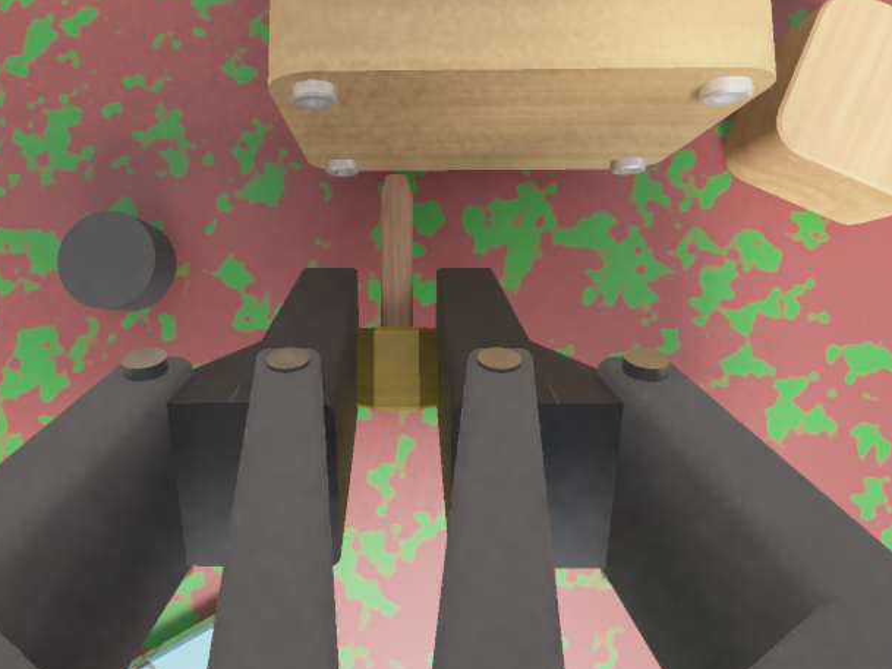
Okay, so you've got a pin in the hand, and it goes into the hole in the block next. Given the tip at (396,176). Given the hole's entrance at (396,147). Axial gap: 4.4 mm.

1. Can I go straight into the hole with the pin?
Yes. It's lined up and straight, so push it straight in.
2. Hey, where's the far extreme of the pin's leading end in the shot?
(396,178)
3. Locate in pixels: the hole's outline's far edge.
(396,152)
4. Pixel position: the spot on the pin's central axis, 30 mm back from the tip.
(397,376)
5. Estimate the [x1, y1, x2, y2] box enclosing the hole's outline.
[377, 143, 414, 152]
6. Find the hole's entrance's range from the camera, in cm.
11.1 cm
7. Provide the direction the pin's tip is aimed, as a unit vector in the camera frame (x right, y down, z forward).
[0.00, -0.99, 0.13]
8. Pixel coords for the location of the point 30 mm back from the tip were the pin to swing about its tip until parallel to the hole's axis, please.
(397,376)
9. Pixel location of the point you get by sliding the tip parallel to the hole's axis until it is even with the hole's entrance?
(396,148)
